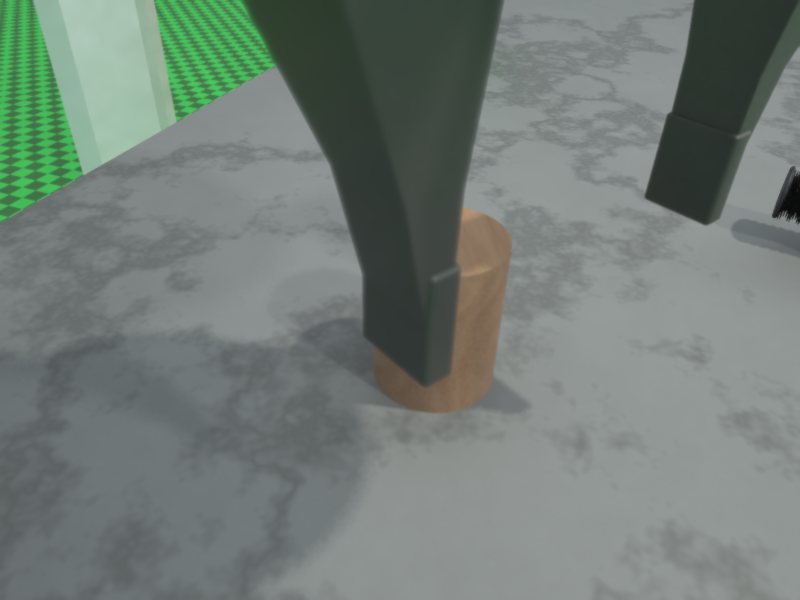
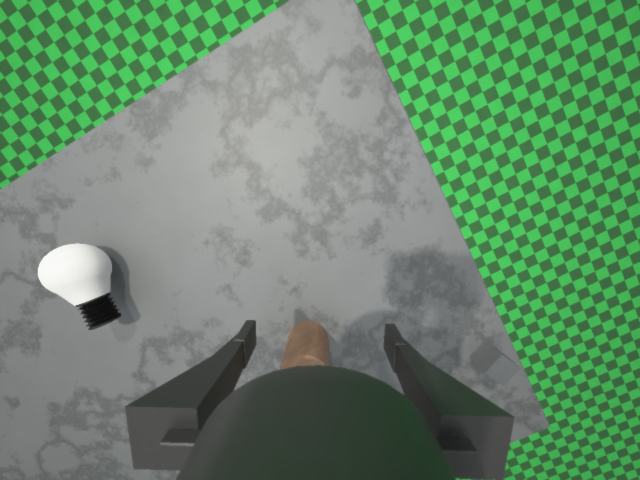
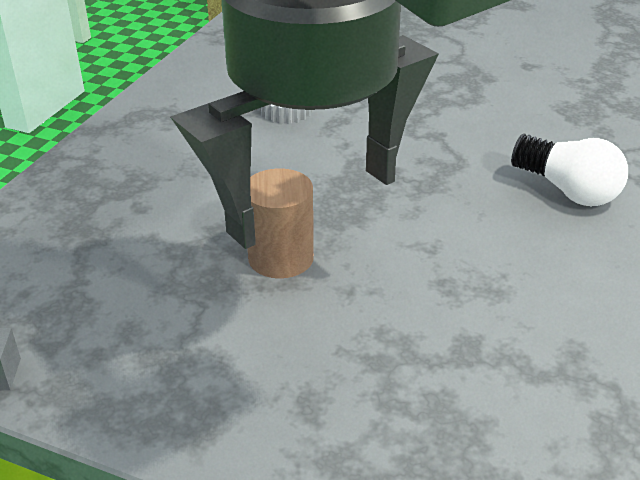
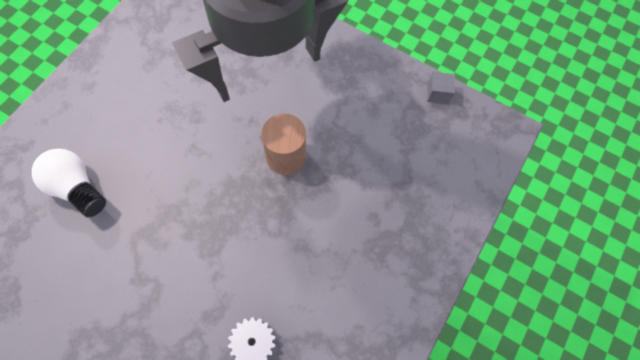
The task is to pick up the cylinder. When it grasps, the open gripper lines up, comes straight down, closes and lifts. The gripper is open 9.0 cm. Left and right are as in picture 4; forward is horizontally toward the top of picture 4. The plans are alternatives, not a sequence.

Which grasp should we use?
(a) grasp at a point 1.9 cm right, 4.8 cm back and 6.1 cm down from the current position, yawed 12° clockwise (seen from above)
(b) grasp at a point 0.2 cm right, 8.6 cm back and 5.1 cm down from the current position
(a)

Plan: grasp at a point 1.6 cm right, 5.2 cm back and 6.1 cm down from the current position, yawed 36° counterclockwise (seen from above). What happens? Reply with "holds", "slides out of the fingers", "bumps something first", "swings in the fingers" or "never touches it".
holds

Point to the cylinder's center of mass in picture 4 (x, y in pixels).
[284, 145]

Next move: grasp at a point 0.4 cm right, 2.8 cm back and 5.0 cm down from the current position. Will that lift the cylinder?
No.

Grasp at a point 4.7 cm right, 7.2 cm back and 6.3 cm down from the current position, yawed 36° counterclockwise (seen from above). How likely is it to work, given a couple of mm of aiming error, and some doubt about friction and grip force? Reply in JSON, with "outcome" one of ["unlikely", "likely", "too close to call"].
{"outcome": "unlikely"}

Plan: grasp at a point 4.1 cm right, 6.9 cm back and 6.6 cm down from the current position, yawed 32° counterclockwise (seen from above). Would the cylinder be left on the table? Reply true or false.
true

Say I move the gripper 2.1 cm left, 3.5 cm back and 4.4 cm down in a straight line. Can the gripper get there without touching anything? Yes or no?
Yes

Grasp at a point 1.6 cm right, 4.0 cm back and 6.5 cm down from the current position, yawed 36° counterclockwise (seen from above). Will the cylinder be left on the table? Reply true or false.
false

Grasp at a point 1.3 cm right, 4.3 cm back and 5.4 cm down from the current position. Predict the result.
It's held firmly, and lifts cleanly.

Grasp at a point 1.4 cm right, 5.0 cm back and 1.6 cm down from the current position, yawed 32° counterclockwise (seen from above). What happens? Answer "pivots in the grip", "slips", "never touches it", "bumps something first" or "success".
never touches it

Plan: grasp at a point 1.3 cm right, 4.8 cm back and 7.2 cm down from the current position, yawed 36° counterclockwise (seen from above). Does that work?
Yes

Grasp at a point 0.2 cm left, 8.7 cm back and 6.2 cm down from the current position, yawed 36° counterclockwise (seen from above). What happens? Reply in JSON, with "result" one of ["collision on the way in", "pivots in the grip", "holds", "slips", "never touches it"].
{"result": "collision on the way in"}

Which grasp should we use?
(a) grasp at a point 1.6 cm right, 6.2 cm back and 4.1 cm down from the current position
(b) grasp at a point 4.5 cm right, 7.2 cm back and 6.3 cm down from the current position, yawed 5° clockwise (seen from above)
(a)

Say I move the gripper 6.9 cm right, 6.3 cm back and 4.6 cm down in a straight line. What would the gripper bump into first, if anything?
The cylinder
